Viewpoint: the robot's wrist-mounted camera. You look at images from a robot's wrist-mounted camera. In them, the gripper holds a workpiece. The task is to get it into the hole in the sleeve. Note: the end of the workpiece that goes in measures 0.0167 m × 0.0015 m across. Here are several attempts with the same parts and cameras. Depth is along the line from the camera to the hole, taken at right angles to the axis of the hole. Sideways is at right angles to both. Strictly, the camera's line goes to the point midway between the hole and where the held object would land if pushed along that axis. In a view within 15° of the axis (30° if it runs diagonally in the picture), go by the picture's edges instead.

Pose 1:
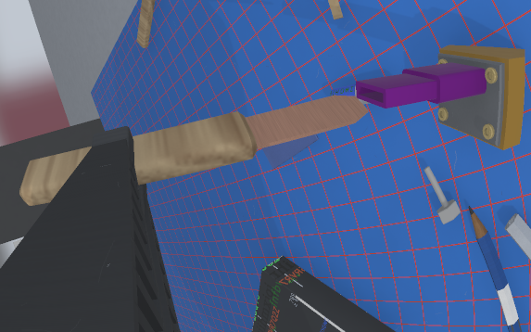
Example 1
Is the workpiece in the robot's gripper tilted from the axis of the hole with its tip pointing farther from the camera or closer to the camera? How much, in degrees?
closer, 2°
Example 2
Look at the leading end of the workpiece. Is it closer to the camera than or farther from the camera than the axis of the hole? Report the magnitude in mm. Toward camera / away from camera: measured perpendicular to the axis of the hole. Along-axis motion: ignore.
closer, 4.9 mm
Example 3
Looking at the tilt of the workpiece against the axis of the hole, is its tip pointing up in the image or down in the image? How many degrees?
up, 4°

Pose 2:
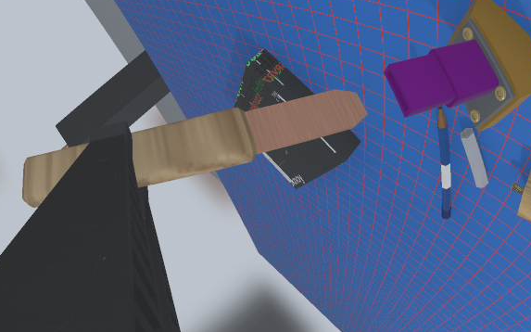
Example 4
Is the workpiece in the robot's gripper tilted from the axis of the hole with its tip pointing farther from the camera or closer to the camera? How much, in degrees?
0°
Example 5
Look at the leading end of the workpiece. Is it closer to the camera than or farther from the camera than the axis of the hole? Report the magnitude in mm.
closer, 10.0 mm
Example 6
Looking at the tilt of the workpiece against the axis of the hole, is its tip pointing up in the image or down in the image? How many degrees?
0°

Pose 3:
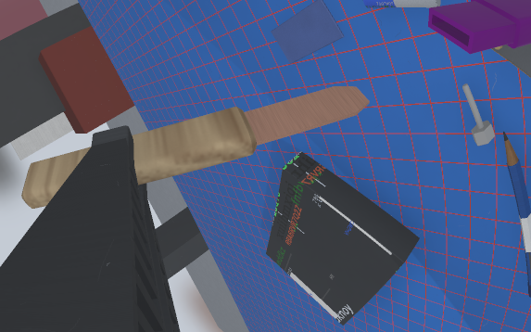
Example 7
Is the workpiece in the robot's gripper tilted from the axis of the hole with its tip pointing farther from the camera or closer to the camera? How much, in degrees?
closer, 2°
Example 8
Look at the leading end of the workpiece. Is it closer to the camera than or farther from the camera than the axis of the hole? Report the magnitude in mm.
farther, 26.8 mm
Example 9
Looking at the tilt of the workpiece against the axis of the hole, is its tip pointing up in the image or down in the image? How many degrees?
up, 2°

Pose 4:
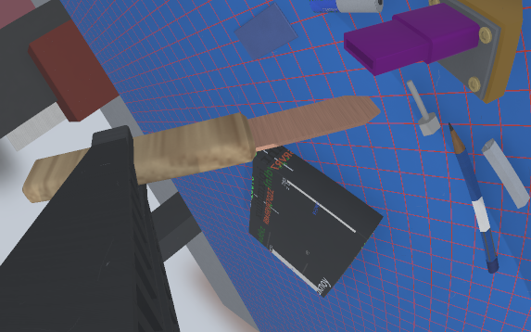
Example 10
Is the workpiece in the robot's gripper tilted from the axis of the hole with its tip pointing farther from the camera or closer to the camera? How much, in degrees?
closer, 7°
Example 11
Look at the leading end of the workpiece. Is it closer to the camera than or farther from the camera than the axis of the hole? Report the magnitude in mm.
closer, 11.0 mm
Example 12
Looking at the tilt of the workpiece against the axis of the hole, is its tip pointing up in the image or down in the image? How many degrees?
down, 3°

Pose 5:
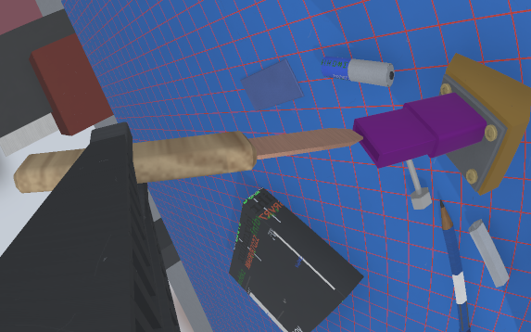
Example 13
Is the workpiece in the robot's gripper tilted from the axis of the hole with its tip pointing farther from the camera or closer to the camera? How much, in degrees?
farther, 3°
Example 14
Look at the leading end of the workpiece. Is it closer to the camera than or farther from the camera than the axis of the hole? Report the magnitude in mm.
farther, 4.1 mm
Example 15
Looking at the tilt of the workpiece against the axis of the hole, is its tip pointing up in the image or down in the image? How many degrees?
down, 3°

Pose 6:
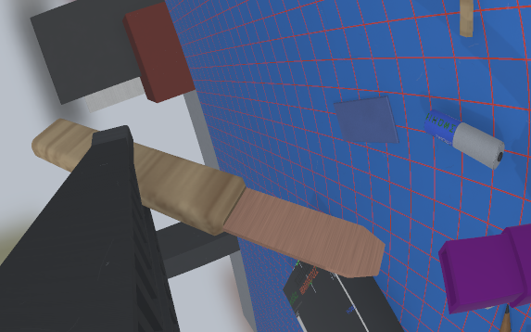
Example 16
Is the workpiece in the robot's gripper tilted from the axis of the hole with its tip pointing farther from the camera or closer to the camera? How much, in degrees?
closer, 8°
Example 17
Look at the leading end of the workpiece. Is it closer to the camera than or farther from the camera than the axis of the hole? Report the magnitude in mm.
closer, 11.4 mm
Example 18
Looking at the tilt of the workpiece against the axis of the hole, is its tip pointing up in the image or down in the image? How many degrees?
down, 19°

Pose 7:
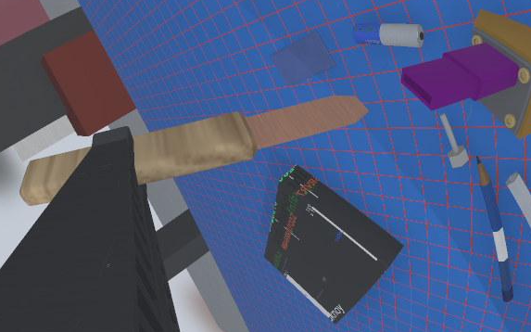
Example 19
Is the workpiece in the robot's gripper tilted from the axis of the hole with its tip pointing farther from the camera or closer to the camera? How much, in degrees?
0°
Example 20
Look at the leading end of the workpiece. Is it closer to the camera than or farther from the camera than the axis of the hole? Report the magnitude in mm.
0.0 mm
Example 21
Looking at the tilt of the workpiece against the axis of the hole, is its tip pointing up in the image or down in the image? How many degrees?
0°

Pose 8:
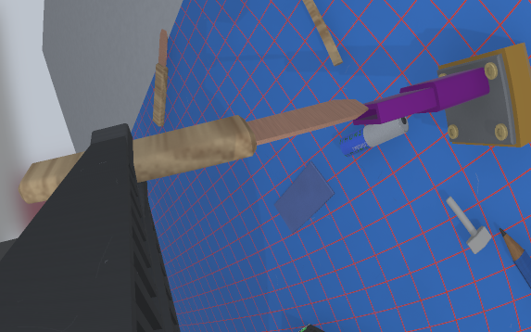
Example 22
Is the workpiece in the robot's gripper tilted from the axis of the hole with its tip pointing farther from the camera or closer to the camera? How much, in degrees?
0°
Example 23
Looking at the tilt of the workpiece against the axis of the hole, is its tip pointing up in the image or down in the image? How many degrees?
0°
